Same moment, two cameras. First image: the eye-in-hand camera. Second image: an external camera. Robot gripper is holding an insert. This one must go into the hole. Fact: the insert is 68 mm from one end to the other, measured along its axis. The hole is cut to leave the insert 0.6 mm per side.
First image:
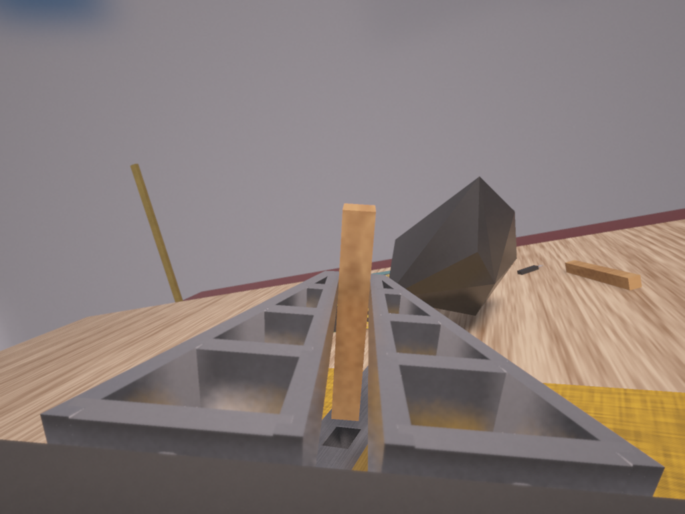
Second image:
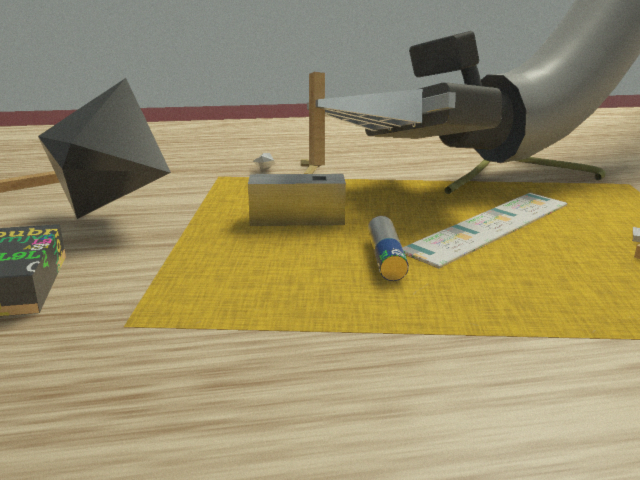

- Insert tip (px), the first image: (345, 410)
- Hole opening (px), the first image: (341, 436)
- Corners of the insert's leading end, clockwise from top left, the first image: (333, 400), (359, 402), (358, 421), (331, 418)
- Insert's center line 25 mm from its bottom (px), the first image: (350, 344)
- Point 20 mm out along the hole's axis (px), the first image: (326, 382)
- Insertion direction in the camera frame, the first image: [0.24, 0.96, 0.15]
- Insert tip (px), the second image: (317, 165)
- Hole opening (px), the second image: (319, 178)
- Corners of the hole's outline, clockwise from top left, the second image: (312, 176), (325, 176), (326, 180), (312, 180)
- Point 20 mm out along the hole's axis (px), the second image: (319, 152)
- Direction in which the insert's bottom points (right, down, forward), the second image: [0.00, 1.00, 0.06]
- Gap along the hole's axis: 9.0 mm
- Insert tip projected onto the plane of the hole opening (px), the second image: (316, 176)
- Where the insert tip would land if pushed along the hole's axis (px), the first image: (352, 434)
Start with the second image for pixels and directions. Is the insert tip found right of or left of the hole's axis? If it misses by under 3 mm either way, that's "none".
none
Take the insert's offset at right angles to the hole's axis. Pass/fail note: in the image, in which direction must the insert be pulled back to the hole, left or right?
Right
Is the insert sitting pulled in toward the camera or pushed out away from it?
Pushed out away from the camera, 3.1 mm.
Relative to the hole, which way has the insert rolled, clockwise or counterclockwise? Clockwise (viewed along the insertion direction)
Counterclockwise
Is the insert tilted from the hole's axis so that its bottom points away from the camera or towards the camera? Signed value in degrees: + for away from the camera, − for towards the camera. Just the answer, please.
-20
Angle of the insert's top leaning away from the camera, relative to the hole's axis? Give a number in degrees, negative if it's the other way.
20
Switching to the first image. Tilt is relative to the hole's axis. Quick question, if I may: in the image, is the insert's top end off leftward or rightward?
It is off 15° rightward.
